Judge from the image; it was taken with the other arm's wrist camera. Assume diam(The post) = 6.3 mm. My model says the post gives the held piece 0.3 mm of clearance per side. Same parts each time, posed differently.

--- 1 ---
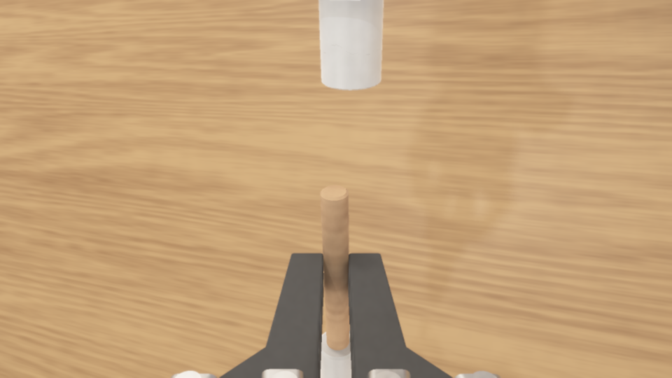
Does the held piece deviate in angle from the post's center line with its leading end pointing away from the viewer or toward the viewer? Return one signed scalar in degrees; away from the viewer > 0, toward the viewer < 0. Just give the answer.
0

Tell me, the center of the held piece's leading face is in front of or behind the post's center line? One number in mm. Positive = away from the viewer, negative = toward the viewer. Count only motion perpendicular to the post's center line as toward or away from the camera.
4.4
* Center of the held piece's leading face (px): (351, 81)
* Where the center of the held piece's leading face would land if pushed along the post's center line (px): (351, 181)
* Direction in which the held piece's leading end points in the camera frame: [0.02, 0.86, 0.50]

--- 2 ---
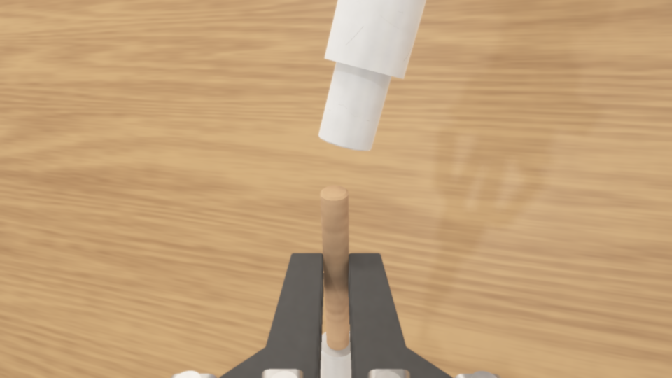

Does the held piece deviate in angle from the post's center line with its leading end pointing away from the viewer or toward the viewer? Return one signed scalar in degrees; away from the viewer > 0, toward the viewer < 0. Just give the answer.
-14

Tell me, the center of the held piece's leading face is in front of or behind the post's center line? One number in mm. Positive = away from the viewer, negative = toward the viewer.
5.2
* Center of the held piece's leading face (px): (344, 142)
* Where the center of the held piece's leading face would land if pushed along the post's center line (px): (345, 179)
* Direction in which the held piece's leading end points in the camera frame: [-0.24, 0.93, 0.28]

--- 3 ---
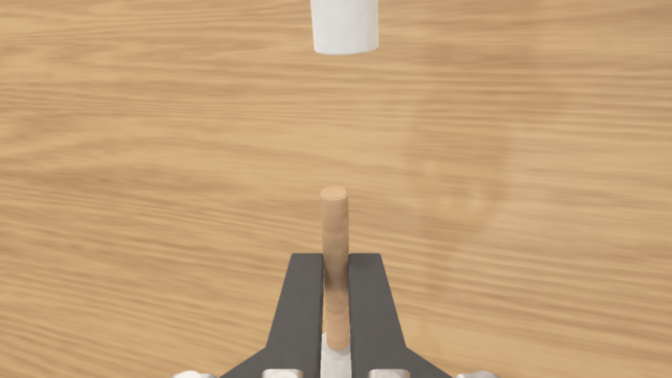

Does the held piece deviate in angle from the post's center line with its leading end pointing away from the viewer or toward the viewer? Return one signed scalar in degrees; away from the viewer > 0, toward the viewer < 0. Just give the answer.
-3

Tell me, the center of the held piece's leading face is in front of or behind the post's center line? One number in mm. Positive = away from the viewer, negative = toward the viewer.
1.5
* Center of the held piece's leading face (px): (346, 48)
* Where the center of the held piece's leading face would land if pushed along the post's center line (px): (347, 187)
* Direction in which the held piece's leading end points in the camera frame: [0.06, 0.89, 0.46]

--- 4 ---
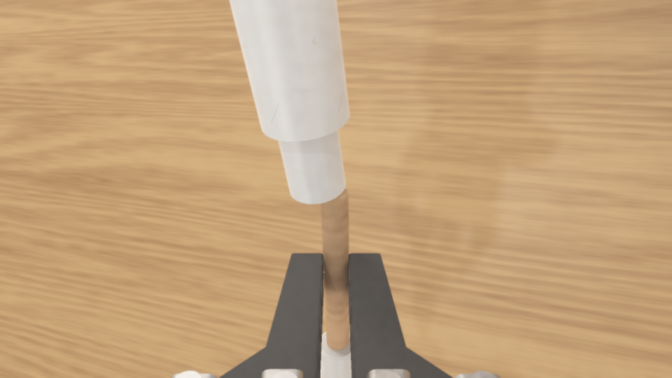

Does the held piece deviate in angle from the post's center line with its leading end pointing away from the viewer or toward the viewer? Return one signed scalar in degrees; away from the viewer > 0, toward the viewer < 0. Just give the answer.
5

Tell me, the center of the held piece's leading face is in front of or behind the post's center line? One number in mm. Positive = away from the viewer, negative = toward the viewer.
-2.3
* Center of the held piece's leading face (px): (317, 187)
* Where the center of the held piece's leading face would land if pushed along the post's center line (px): (318, 197)
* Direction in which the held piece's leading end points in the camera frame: [0.12, 0.81, 0.57]

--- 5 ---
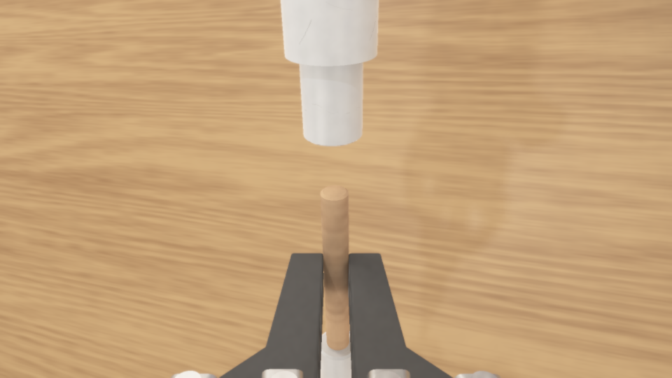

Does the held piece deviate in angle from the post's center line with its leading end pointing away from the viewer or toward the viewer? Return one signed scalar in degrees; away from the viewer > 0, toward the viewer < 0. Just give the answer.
0

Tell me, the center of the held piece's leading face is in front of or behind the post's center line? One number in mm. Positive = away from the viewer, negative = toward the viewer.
0.0
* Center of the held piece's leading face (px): (333, 134)
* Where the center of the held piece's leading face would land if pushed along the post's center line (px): (334, 191)
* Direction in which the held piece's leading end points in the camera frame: [0.02, 0.86, 0.50]

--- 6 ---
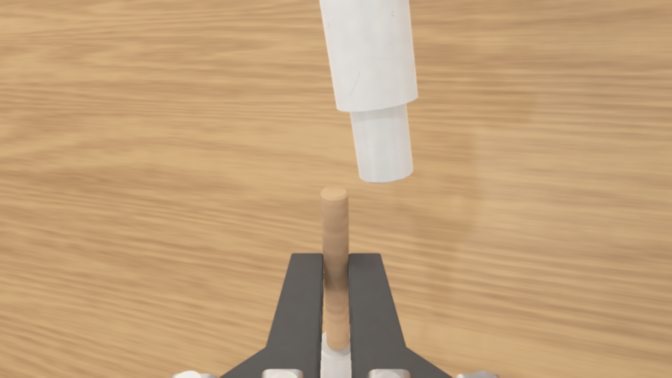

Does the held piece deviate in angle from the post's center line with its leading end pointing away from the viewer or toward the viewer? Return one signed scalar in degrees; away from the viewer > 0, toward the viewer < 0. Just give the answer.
-9

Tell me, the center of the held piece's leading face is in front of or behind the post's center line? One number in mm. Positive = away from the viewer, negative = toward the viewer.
3.9
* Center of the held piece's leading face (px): (386, 173)
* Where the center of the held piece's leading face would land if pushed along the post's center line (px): (385, 182)
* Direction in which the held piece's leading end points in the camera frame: [0.16, 0.92, 0.34]

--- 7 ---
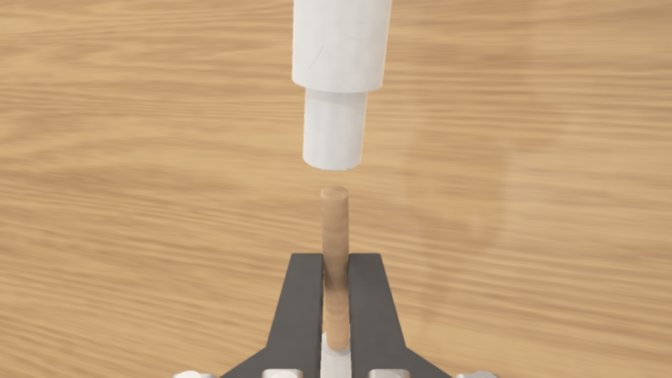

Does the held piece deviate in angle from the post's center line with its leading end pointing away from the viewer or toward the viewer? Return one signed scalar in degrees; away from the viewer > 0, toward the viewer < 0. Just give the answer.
-4

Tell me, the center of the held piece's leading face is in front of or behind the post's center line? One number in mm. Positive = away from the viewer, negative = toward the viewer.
-1.6
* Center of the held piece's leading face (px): (332, 159)
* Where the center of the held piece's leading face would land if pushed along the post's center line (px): (332, 194)
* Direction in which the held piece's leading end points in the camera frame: [-0.07, 0.89, 0.45]
